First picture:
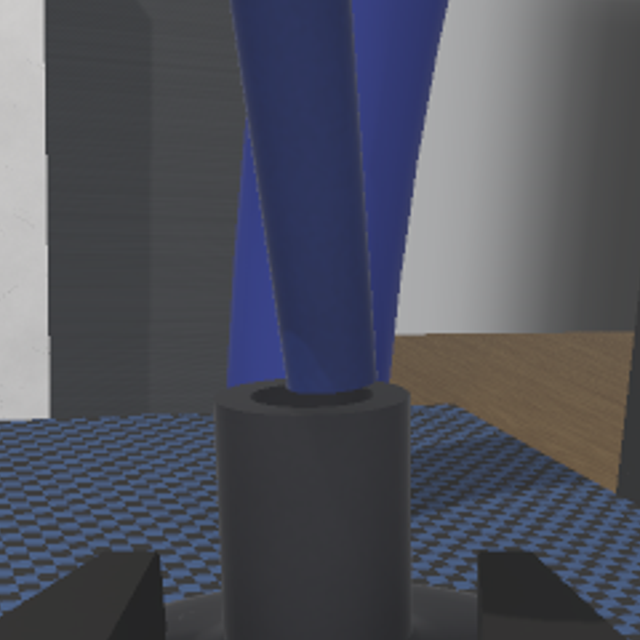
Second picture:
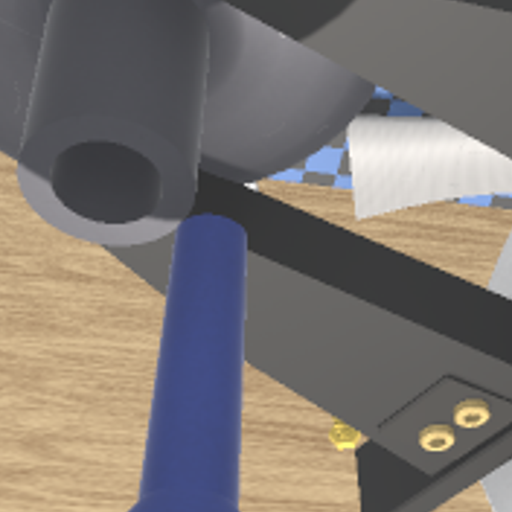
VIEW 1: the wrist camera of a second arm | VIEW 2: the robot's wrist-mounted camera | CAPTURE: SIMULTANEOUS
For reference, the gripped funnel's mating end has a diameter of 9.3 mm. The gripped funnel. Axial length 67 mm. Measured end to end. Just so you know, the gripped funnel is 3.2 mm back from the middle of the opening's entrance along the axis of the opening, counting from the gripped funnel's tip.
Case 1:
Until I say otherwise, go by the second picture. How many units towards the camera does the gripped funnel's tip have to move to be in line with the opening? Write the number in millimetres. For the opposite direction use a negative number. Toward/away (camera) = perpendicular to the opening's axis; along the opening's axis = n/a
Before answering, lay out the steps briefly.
The second picture: tip at (211, 237), opening at (106, 183)
The first picture: tip at (332, 382), opening at (312, 394)
Let g be the gap along the axis, d the offset away from the second picture's camera, and s the offset to the right in the second picture
s ≈ 11.1 mm
In the second picture it looks 3.4 mm out along the axis: 0.7 g + 0.71 d - 0.04 s = 3.4
In the first picture it looks 1.0 mm out along the axis: 0.98 g - 0.07 d - 0.18 s = 1.0
Solving: g = 3.2 mm, d = 2.2 mm
Answer: +2.2
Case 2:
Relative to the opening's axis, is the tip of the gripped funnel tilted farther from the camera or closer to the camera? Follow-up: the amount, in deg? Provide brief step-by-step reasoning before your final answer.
If it were straight, the gripped funnel would be seen about 46° from end-on
It's seen about 52° from end-on
Its rear end leans 52 - 46 = 6° farther from the camera, so its tip points closer to the camera
Answer: Closer, 6 degrees
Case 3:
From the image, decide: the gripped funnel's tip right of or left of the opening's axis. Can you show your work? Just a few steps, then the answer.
Tip at (211, 237), opening at (106, 183)
Gap along the axis ≈ 3.2 mm
Pushed straight in, it lands at (213, 215)
Its miss has a component of 109.7 px right
Scale that way ≈ 9.88 px/mm
Offset = 109.7 / 9.88 = 11.1 mm
Answer: Right
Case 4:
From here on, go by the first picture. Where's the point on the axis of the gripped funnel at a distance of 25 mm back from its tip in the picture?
(298, 65)
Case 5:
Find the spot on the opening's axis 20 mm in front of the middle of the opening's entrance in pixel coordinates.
(306, 170)
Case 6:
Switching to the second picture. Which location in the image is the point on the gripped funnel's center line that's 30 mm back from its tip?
(189, 495)
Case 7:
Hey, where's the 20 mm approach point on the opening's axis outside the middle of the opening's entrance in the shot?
(83, 336)
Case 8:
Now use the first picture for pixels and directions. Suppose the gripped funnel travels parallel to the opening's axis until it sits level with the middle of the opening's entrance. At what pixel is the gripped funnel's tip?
(333, 420)
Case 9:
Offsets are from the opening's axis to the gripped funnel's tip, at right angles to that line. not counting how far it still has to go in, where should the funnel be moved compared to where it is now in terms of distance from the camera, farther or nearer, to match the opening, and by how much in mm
farther, 11.2 mm
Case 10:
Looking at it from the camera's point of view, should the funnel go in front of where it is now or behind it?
behind
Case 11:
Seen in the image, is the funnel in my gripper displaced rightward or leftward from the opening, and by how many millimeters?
Rightward, 1.8 mm
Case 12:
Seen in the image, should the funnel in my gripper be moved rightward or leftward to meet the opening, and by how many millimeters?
Leftward, 1.8 mm
